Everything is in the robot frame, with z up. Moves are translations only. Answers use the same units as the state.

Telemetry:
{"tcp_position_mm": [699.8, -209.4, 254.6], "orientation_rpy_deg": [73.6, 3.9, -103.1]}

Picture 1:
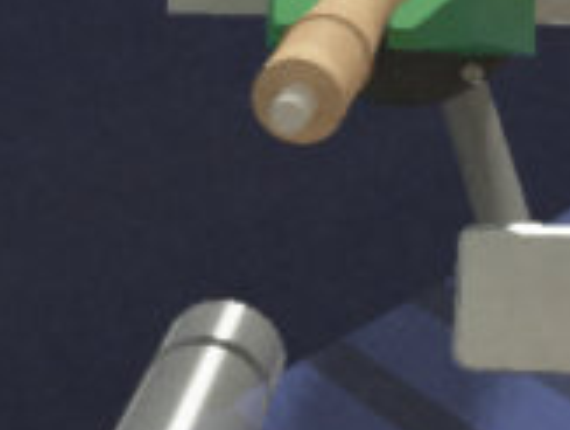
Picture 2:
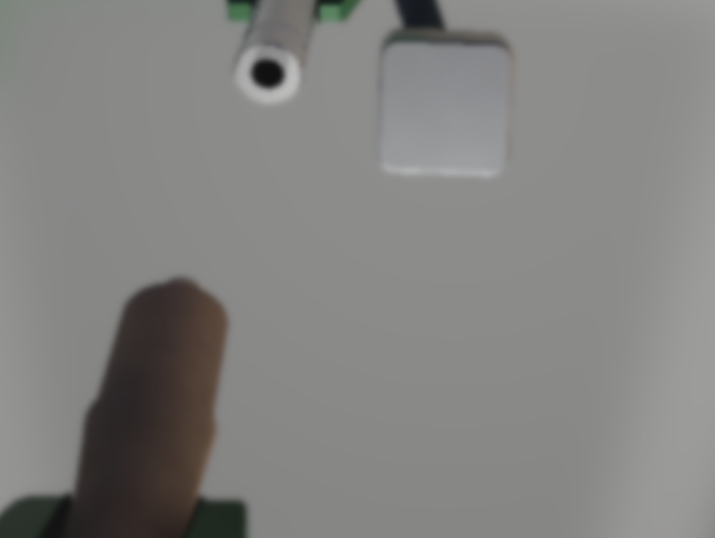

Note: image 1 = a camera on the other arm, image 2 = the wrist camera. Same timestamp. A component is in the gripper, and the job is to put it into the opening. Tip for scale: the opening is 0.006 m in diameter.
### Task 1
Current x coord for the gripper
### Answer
699.8 mm
